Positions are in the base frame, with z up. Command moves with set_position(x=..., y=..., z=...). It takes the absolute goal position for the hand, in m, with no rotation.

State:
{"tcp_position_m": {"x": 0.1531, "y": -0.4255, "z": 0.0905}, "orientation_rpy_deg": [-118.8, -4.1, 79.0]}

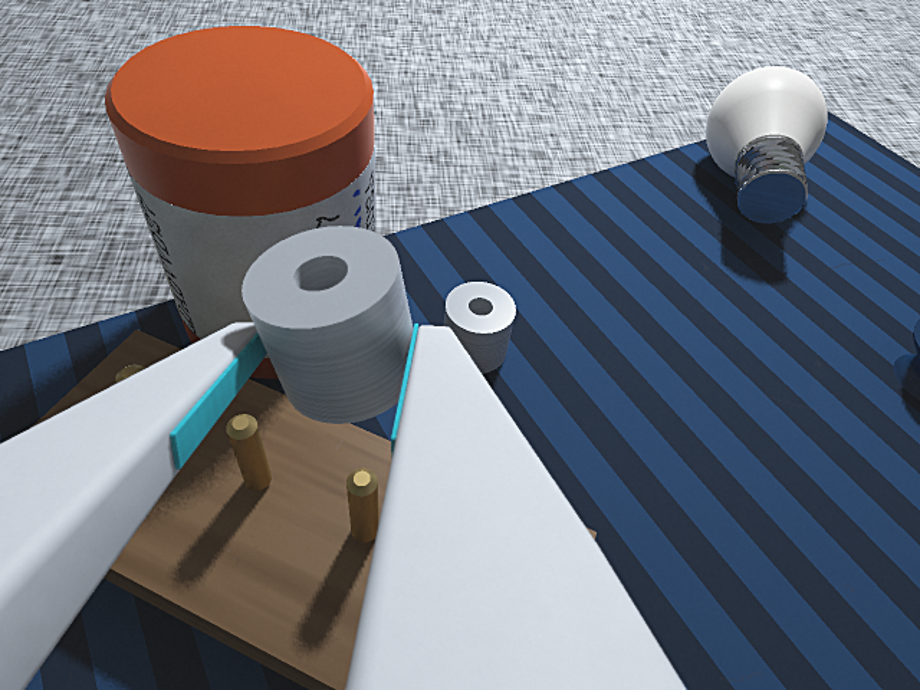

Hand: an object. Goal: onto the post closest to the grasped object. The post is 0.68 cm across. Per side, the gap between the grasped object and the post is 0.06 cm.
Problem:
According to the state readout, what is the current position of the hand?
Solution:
{"x": 0.1531, "y": -0.4255, "z": 0.0905}
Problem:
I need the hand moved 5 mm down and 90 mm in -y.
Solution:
set_position(x=0.1531, y=-0.5155, z=0.0855)
